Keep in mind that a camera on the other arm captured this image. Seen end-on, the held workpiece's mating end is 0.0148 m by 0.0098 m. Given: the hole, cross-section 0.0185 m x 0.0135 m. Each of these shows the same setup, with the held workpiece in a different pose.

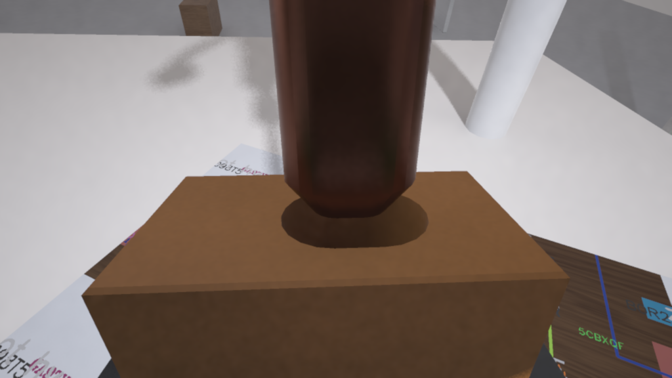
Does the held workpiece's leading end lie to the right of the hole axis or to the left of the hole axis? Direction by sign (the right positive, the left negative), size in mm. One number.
-0.7
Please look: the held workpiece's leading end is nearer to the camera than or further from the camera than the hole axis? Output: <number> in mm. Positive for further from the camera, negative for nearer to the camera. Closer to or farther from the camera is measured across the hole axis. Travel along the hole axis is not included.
-1.5
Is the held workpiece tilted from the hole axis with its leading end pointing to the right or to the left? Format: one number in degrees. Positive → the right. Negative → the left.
0
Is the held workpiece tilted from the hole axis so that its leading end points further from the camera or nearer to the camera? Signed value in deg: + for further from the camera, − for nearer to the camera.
0
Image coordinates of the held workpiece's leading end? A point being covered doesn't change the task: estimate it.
(349, 204)
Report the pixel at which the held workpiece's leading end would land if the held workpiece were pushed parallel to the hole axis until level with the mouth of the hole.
(348, 221)
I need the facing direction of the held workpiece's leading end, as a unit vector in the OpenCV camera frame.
[0.00, 0.89, 0.46]

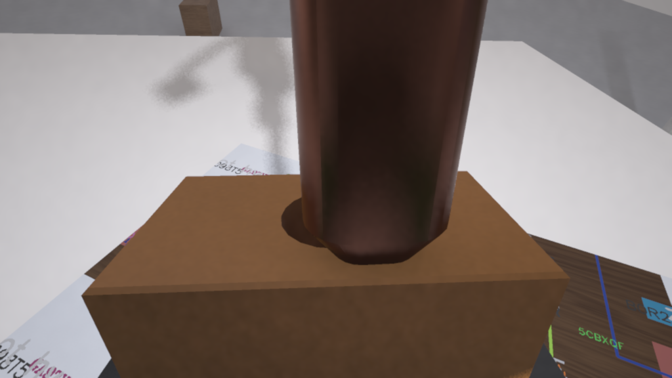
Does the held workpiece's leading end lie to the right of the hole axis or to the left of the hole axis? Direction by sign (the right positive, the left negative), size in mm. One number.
2.3
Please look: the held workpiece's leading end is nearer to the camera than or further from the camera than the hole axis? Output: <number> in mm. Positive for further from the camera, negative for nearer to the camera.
-6.5
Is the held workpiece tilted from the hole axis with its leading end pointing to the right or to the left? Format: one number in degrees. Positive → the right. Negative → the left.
0
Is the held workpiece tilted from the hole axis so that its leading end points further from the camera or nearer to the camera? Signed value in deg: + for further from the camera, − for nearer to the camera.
0
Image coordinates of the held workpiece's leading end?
(373, 246)
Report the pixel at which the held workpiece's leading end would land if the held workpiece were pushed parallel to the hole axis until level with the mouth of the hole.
(373, 247)
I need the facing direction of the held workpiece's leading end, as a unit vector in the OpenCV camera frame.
[0.00, 0.89, 0.45]

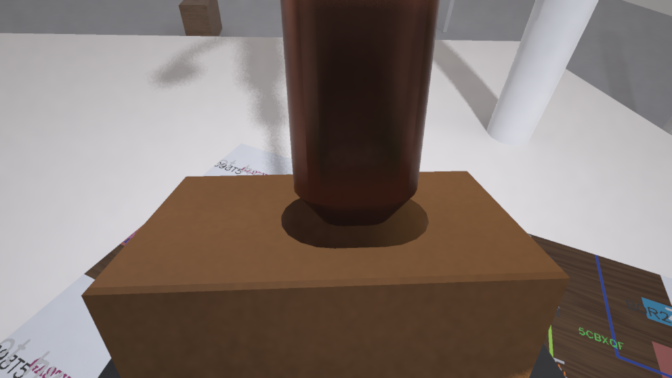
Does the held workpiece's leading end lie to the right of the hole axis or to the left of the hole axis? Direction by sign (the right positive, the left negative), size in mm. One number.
0.0
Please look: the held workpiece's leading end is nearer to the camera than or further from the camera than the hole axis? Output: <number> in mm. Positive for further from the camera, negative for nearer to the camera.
0.0
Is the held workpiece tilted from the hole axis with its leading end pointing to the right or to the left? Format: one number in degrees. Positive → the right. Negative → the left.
0
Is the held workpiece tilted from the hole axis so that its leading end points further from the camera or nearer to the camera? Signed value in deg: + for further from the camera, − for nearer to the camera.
0
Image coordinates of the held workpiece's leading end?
(354, 212)
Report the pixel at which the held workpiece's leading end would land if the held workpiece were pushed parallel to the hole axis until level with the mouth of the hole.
(354, 214)
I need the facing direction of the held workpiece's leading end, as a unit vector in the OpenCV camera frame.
[0.00, 0.89, 0.45]

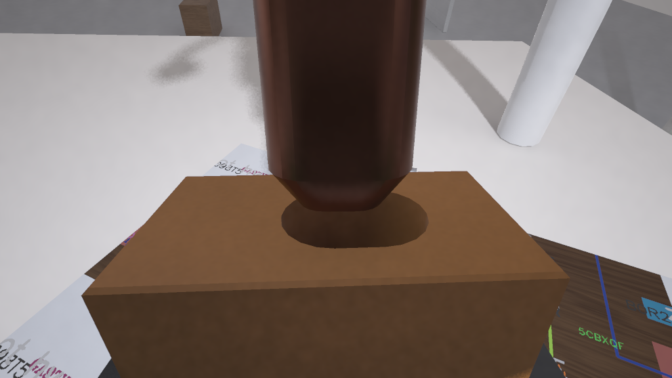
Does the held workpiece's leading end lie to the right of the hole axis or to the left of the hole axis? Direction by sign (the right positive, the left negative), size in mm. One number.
-1.7
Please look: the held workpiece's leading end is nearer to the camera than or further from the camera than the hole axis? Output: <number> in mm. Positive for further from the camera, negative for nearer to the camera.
-4.3
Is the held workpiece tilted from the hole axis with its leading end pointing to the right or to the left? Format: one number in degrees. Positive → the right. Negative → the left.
0
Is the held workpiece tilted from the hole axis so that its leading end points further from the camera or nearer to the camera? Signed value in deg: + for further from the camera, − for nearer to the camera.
-5
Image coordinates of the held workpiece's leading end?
(340, 199)
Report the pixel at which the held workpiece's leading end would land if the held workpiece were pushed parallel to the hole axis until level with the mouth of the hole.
(340, 234)
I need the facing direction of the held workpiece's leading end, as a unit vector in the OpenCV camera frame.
[0.00, 0.93, 0.38]
